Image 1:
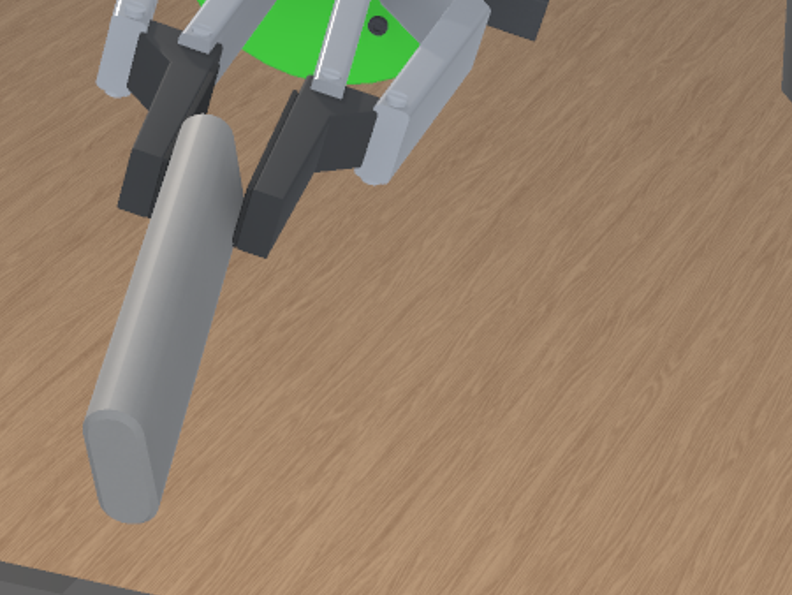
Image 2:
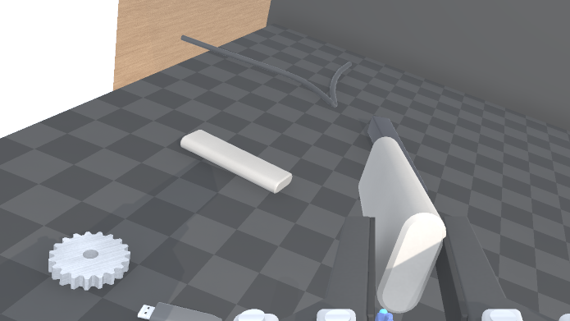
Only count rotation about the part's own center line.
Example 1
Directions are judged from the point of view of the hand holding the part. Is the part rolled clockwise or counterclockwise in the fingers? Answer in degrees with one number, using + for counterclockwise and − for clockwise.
-20
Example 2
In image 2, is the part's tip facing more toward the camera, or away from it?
away
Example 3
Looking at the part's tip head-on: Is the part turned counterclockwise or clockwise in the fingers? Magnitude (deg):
counterclockwise, 20°
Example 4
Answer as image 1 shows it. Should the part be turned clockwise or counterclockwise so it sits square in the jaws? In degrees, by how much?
clockwise, 20°
